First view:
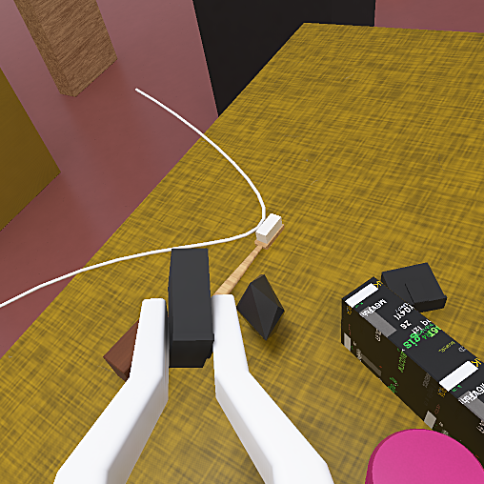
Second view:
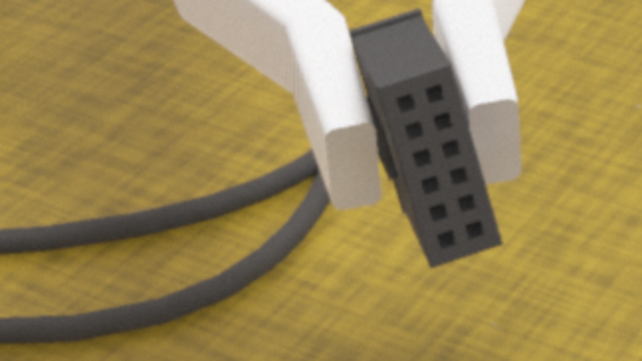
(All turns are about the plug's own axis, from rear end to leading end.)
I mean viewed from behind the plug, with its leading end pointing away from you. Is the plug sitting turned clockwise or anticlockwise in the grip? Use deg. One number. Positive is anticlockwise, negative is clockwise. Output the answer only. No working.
-8
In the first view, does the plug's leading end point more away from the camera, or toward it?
Away
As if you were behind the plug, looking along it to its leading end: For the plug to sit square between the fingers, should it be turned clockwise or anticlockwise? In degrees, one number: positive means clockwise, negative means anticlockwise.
-8
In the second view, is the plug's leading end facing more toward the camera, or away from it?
Toward
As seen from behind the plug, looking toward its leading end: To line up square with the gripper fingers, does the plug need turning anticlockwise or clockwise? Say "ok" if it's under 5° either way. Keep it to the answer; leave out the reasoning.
Anticlockwise
